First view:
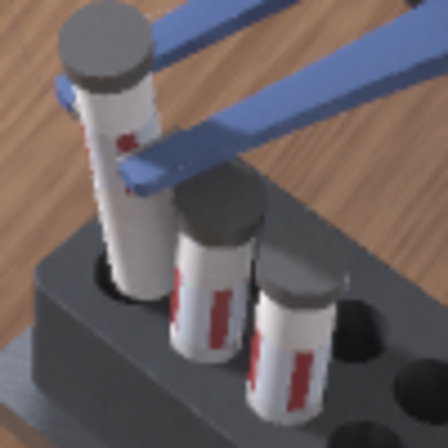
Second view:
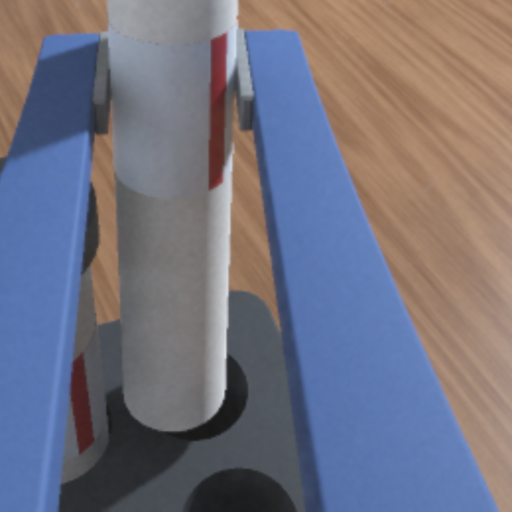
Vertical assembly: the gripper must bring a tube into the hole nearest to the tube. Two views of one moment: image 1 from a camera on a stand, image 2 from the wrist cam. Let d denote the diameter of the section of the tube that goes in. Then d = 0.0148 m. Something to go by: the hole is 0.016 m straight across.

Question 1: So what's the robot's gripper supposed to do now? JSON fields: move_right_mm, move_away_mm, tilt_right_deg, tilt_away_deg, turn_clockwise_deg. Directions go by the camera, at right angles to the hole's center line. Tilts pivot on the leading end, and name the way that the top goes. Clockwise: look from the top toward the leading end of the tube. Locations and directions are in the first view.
{"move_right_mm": -3.5, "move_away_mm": 1.3, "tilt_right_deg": 8, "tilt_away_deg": 5, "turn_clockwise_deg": 0}
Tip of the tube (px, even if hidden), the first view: [148, 271]
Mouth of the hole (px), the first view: [131, 272]
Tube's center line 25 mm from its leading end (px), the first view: [136, 206]
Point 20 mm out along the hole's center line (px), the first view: [135, 215]
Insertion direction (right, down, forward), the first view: [0.05, 0.67, 0.74]
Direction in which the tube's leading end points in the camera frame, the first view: [0.20, 0.60, 0.77]
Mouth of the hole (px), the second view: [195, 390]
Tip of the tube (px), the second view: [174, 393]
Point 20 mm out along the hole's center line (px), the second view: [195, 305]
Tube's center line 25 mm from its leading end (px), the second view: [173, 259]
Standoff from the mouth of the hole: 0.003 m
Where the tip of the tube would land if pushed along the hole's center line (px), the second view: [174, 403]
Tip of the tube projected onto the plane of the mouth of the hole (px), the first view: [148, 279]
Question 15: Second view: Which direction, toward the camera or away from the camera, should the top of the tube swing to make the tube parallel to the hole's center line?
Toward
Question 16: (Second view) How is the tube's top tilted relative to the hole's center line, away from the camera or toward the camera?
Away
